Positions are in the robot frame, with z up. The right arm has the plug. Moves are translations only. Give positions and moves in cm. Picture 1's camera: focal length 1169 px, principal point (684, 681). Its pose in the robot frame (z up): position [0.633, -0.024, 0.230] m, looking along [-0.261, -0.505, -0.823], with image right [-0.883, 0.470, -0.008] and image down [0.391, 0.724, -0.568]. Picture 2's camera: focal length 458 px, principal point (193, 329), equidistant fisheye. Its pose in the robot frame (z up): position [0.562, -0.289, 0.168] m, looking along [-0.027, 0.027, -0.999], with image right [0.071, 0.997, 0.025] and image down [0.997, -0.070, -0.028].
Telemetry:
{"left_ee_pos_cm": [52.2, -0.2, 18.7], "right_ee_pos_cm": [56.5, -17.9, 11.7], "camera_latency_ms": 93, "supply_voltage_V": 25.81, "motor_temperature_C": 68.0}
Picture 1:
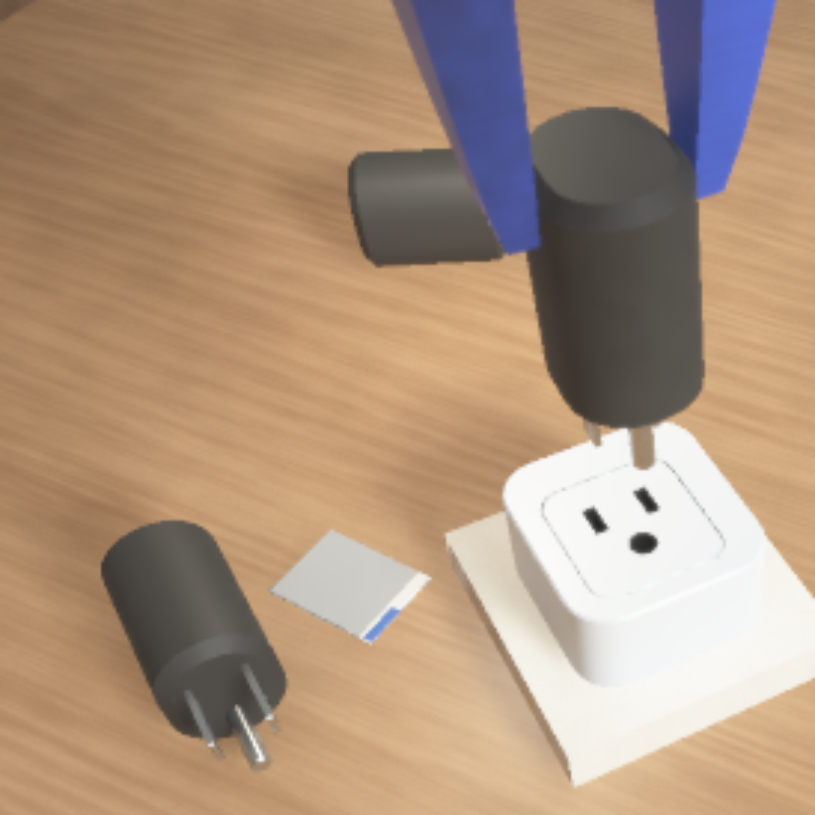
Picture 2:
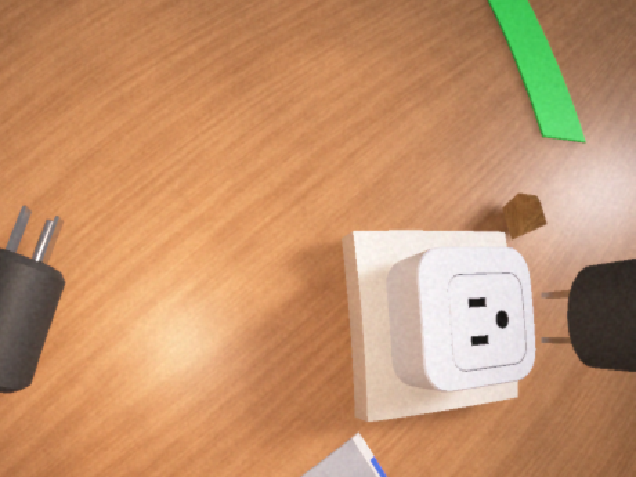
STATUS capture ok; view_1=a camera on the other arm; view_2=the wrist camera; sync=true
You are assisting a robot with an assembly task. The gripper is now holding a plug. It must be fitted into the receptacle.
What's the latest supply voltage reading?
25.81 V
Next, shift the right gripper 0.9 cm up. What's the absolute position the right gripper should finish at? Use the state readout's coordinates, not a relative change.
[56.5, -17.9, 12.6]
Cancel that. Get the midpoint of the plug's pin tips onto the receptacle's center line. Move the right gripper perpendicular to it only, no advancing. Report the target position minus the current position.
[-0.1, -0.5, 0.0]
